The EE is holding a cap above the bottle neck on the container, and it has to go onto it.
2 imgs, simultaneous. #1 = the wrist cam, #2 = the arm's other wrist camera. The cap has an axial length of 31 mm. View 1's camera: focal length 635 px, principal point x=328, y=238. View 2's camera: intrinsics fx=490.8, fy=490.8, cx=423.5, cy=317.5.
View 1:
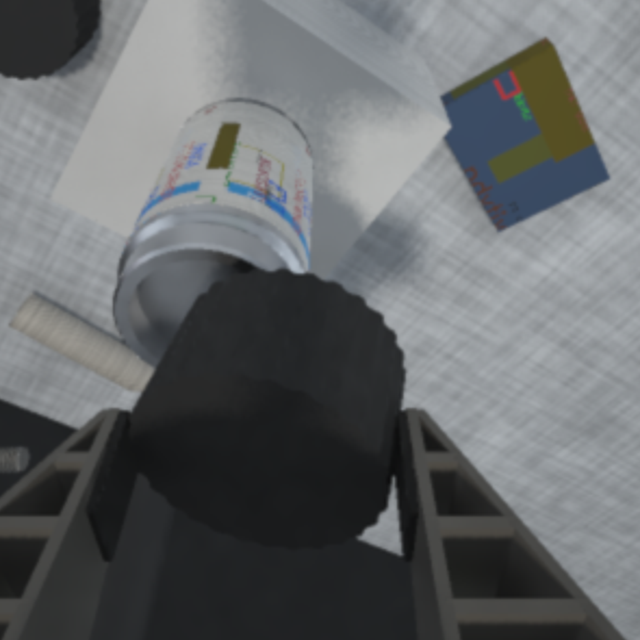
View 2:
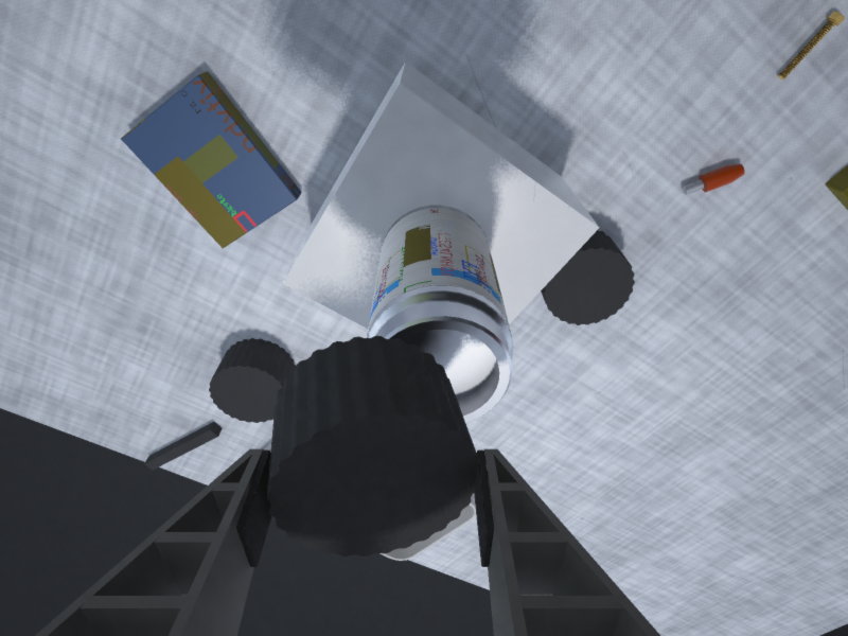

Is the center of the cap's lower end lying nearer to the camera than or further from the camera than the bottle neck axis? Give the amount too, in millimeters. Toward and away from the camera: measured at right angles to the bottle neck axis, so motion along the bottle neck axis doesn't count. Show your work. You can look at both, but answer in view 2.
View 2: leading end at x=366, y=408, bottle neck at x=440, y=377
View 1: leading end at x=292, y=359, bottle neck at x=205, y=321
Let g be the gap along the axis, d the offset away from view 2's camera, and s the offset to the right in view 2
s ≈ -22.9 mm
In view 2 it looks 8.5 mm out along the axis: 0.65 g + 0.76 d + 0.08 s = 8.5
In view 1 it looks 4.3 mm out along the axis: 0.67 g - 0.72 d + 0.17 s = 4.3
Solving: g = 14.0 mm, d = 1.6 mm
Answer: further, 1.6 mm

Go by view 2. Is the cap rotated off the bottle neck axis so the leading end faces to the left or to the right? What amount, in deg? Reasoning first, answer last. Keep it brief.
Leading end at x=366, y=408
30 mm back along its center line: x=377, y=489
If it were straight, that would be at x=354, y=492
The difference has a component of 22.6 px to the right
At about 3.94 px/mm, that's 22.6 / 3.94 = 5.7 mm
Its rear end leans asin(5.7 / 30) = 11° that way, so its leading end points to the left
Answer: left, 11 deg
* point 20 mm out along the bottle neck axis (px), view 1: x=191, y=379
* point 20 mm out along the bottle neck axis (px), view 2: x=442, y=422
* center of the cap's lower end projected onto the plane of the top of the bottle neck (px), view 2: x=370, y=378
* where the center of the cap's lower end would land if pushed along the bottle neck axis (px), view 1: x=295, y=320

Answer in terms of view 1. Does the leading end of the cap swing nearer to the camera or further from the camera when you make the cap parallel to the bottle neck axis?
further
